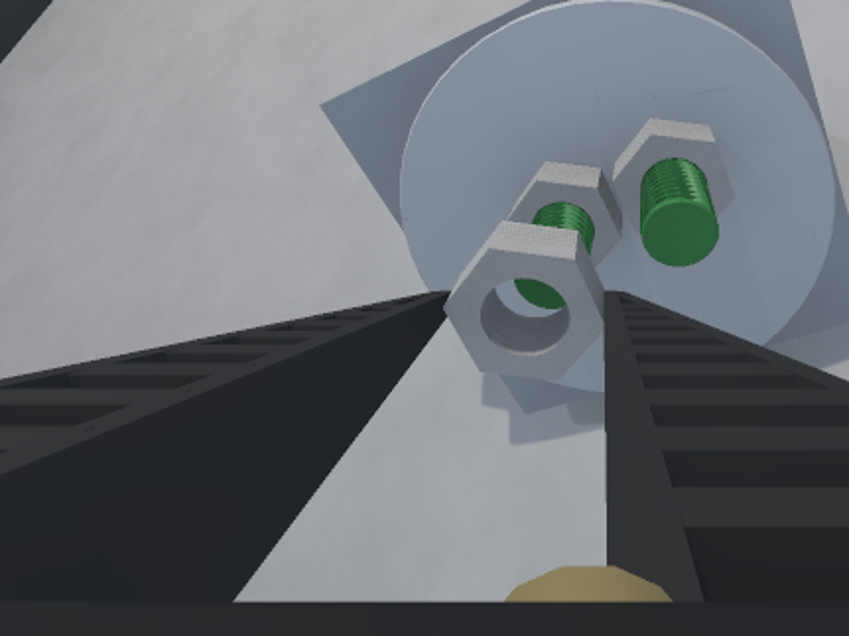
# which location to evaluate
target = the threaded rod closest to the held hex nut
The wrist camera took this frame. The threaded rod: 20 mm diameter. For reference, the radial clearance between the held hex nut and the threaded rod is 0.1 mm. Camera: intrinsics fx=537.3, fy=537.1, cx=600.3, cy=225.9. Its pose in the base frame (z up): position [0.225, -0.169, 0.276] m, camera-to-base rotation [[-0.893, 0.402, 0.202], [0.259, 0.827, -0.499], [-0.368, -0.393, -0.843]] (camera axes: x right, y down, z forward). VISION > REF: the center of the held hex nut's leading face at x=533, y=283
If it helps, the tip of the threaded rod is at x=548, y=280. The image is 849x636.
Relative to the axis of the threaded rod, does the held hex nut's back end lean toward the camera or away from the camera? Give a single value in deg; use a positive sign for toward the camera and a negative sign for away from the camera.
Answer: 6
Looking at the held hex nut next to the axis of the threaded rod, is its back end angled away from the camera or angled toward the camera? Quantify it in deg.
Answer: toward, 6 degrees
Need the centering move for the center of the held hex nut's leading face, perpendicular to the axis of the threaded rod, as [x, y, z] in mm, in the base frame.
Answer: [-1.0, 2.4, -3.1]
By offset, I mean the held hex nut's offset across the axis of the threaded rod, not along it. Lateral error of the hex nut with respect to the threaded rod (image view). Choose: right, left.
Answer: Left
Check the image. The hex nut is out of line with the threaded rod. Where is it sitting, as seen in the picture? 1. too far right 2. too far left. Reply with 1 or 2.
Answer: 2
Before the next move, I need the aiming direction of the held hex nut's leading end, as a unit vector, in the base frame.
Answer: [0.04, -0.77, -0.64]
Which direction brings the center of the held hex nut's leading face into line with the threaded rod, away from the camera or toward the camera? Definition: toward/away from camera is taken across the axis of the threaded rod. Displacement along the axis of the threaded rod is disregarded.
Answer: away
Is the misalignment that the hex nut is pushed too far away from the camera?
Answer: No
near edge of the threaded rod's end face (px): x=557, y=253
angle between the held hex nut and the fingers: 16 degrees
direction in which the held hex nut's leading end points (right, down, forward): [0.00, -0.37, 0.93]
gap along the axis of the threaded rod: 6 mm
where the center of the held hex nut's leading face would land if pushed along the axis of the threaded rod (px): x=538, y=270
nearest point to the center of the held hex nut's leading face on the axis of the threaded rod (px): x=544, y=293
